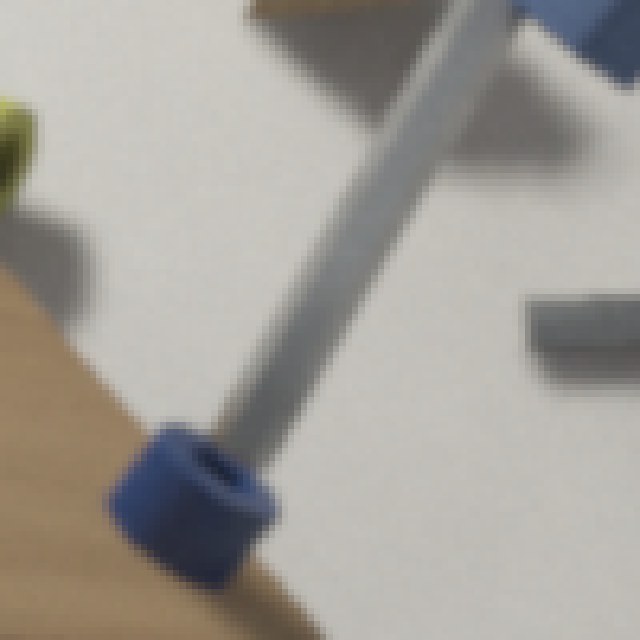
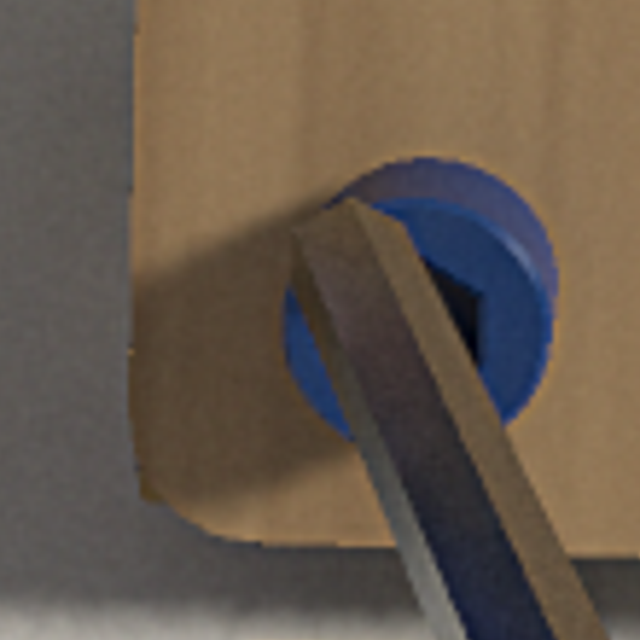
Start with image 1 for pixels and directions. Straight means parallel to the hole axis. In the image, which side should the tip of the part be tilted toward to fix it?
Left
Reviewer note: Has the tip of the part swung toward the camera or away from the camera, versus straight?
The tip has swung 16° toward the camera.
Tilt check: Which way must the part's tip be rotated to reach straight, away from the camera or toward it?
The tip must be rotated 16° away from the camera.
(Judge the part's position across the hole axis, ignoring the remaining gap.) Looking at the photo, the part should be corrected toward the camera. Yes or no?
No
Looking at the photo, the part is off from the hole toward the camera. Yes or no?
Yes
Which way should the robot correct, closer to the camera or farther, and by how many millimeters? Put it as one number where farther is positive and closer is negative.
+5.8 mm
